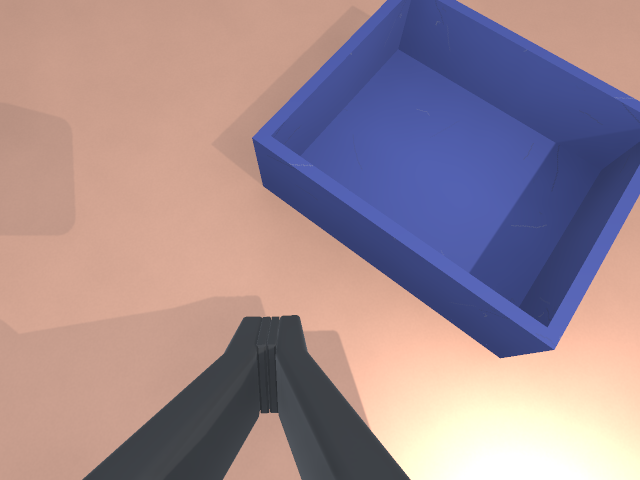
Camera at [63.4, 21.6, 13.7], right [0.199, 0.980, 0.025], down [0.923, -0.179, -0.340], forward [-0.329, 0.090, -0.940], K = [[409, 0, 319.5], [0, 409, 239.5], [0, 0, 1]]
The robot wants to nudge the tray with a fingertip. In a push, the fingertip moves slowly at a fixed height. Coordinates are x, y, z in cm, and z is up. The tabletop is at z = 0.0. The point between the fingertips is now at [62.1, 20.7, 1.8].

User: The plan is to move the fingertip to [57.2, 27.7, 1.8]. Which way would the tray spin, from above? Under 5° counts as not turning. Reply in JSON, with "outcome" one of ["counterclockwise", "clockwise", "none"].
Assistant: {"outcome": "none"}
